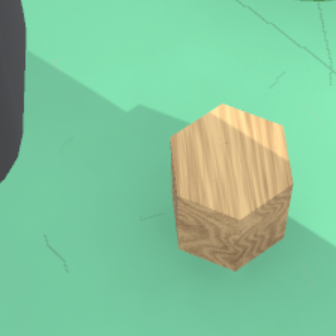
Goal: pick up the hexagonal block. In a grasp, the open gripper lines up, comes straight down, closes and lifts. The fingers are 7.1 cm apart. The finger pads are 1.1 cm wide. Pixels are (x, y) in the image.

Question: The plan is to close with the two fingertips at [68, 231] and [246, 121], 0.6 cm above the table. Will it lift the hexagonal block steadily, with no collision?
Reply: No.
